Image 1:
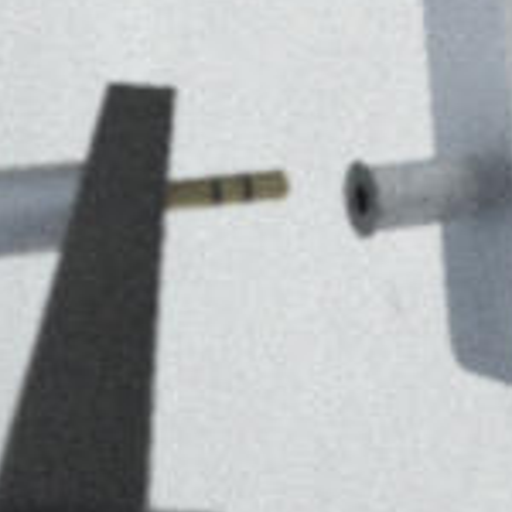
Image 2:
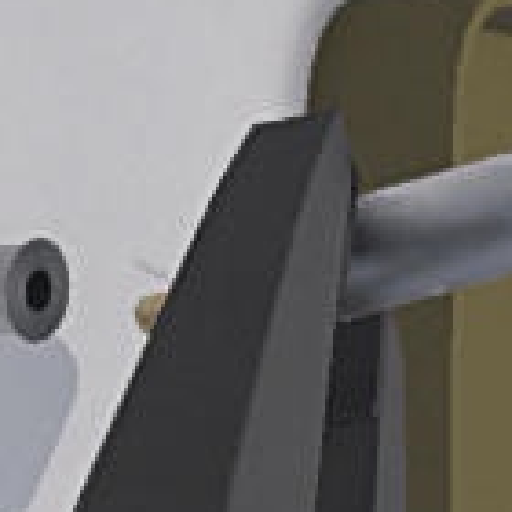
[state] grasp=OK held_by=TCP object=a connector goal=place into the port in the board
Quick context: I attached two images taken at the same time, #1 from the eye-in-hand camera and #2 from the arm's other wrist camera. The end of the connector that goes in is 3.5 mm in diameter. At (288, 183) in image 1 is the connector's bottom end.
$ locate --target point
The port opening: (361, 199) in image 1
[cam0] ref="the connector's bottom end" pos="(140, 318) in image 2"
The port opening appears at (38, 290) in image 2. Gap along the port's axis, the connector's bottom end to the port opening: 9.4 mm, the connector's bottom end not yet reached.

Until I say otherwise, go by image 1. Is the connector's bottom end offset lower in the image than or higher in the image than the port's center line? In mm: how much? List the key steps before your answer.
Tip at (288, 183), port at (361, 199)
Gap along the axis ≈ 9.4 mm
Pushed straight in, it lands at (363, 174)
Its miss has a component of 24.7 px up in the image
Scale that way ≈ 8.77 px/mm
Offset = 24.7 / 8.77 = 2.8 mm
Answer: Higher, 2.8 mm

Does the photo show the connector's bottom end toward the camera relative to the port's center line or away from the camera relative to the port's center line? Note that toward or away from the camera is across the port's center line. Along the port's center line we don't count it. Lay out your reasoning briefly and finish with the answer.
Image 1: tip at (288, 183), port at (361, 199)
Image 2: tip at (140, 318), port at (38, 290)
Let g be the gap along the axis, d the offset away from image 1's camera, and s the offset downward in image 1
s ≈ -2.8 mm
In image 1 it looks 7.9 mm out along the axis: 0.9 g + 0.44 d = 7.9
In image 2 it looks 2.3 mm across the axis (down is positive): -0.89 d - 0.45 s = 2.3
Solving: g = 9.3 mm, d = -1.2 mm
Answer: Toward

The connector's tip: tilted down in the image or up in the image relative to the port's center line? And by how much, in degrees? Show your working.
Tip at (288, 183)
30 mm back along its center line: (17, 210)
If it were straight, that would be at (25, 215)
The difference has a component of 6.8 px up in the image
At about 9.46 px/mm, that's 6.8 / 9.46 = 0.7 mm
Its rear end leans asin(0.7 / 30) = 1° that way, so its tip points down in the image
Answer: Down, 1°

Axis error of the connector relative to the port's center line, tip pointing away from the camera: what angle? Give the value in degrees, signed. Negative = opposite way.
-19

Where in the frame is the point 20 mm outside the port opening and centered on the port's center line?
(199, 220)

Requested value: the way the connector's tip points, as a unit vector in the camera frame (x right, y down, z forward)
[0.99, -0.08, 0.14]

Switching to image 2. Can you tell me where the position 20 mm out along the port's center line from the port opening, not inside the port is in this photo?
(235, 293)

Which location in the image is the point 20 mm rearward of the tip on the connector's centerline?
(354, 257)

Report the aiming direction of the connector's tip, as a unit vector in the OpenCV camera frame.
[-0.95, 0.29, 0.15]

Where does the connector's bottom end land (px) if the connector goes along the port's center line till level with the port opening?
(50, 316)
